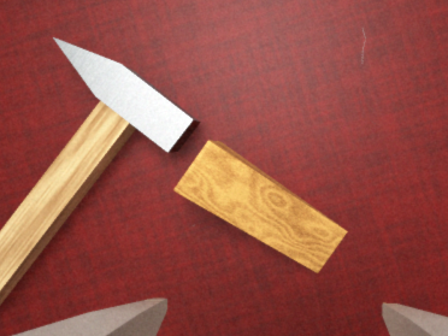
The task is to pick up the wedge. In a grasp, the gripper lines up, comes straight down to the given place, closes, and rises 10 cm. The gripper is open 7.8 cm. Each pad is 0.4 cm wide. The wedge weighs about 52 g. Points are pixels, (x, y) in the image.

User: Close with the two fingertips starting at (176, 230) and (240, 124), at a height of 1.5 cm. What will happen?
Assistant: It's held firmly, and lifts cleanly.
